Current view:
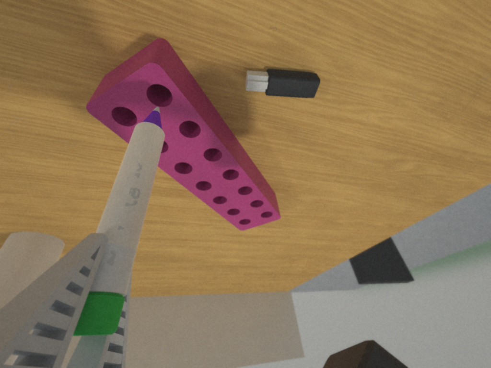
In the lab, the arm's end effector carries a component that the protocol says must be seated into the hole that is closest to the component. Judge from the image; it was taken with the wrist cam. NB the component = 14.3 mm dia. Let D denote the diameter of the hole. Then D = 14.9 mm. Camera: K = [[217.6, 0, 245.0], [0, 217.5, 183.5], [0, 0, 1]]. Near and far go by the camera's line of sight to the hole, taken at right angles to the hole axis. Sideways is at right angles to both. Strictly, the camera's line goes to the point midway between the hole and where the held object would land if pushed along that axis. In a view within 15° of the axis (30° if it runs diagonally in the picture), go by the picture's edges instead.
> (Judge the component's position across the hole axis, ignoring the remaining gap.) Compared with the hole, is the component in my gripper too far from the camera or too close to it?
It's too close to the camera.

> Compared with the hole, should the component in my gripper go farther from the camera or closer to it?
It should go farther from the camera.

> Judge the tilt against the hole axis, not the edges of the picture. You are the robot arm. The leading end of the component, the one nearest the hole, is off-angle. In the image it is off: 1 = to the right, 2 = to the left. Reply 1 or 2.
1

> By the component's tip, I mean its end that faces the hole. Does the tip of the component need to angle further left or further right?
Further left

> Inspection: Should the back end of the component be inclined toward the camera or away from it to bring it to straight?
The back end should be inclined 5° toward the camera.

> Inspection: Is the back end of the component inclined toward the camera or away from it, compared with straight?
The back end is inclined 5° away from the camera.

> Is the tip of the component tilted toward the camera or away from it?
toward
